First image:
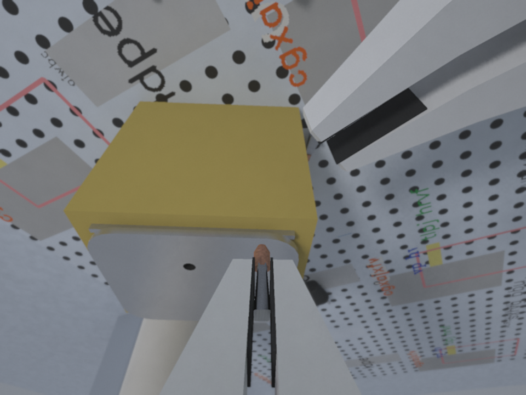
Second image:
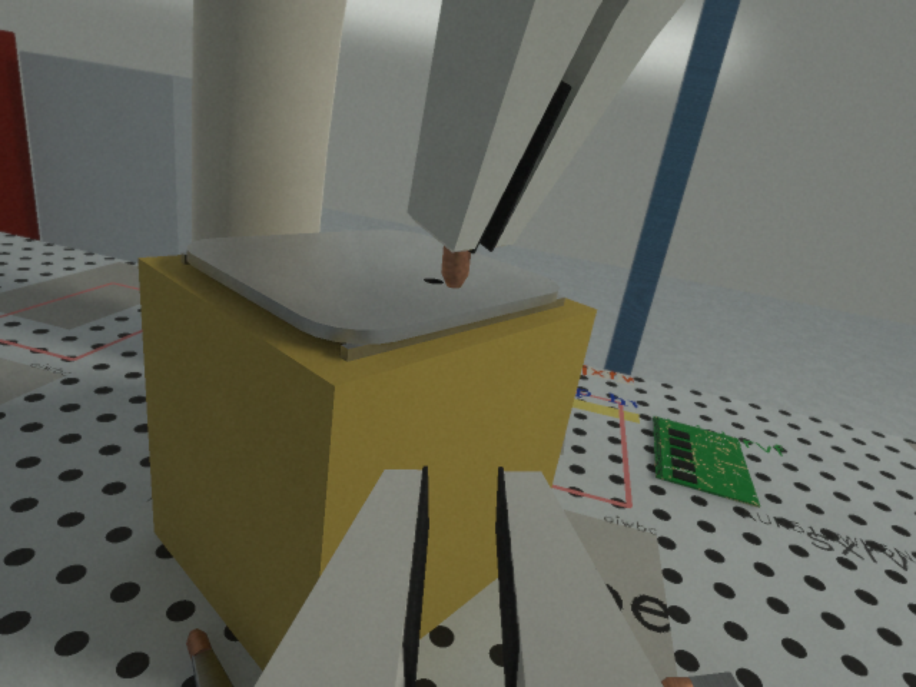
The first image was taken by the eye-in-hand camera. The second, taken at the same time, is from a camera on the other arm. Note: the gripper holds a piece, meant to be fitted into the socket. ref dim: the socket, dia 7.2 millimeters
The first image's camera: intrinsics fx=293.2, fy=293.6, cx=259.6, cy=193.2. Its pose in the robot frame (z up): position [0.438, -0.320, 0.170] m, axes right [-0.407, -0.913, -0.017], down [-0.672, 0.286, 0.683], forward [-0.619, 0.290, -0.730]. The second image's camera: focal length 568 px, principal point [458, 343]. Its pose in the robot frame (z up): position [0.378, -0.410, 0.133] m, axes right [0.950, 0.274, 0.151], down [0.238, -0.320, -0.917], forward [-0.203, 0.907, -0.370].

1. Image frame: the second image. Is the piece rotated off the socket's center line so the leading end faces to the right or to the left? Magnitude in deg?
right, 3.1°
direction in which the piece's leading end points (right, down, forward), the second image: [-0.10, 0.93, 0.35]
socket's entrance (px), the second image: [433, 281]
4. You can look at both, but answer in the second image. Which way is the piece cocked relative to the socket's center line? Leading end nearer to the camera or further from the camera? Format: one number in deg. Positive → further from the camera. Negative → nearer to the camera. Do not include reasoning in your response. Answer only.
-1.5
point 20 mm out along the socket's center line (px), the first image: [181, 300]
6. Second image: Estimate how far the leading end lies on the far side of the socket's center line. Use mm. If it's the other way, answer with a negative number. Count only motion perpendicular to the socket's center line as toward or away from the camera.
-58
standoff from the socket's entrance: 16 mm
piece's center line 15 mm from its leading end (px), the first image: [261, 278]
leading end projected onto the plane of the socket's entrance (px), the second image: [444, 345]
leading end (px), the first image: [261, 246]
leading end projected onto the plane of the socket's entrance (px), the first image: [262, 218]
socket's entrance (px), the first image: [189, 266]
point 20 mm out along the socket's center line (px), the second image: [441, 224]
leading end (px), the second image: [453, 286]
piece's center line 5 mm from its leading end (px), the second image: [455, 266]
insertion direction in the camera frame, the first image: [0.02, -0.68, 0.73]
